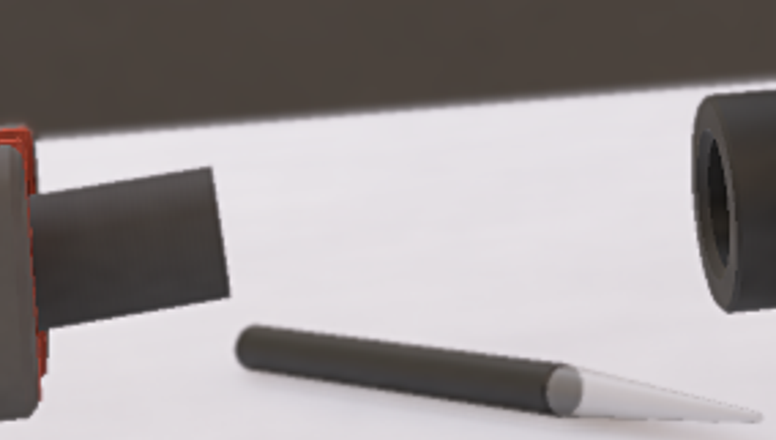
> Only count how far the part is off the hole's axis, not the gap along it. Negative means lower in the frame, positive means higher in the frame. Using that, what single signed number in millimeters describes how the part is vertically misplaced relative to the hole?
+1.4 mm

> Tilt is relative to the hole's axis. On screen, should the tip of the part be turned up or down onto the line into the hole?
down

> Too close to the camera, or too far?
Too close.
